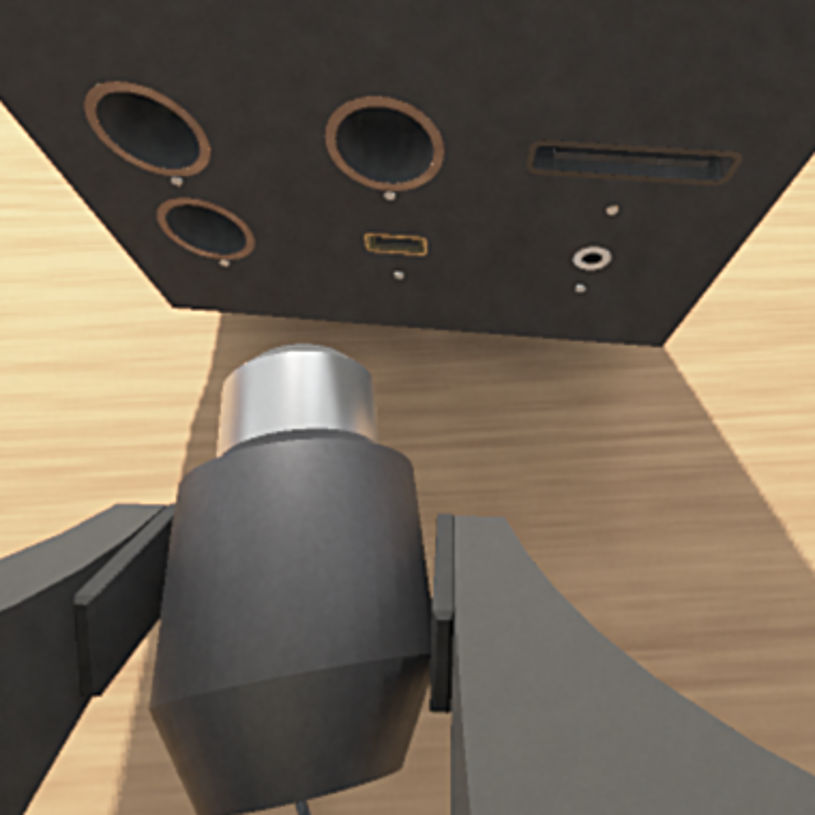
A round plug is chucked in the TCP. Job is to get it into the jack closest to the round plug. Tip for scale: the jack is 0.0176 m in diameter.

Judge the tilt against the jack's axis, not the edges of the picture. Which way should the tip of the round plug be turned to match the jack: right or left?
Right
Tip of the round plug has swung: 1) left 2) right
1
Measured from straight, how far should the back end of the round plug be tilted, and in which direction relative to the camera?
8.7°, away from the camera
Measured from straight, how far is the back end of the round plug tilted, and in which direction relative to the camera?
8.7°, toward the camera
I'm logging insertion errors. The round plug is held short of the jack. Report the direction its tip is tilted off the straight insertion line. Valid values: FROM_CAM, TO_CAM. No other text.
FROM_CAM
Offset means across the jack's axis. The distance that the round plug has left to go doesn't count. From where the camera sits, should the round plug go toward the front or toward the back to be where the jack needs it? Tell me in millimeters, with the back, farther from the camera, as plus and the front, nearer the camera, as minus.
+4.4 mm
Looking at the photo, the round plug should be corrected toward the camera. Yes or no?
No
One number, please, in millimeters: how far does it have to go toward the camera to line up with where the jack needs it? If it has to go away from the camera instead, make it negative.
-4.4 mm
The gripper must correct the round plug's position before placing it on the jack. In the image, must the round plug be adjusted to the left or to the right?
To the right
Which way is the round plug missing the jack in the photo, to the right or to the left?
It's missing it to the left.
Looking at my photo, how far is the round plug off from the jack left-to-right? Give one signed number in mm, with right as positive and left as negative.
-4.5 mm
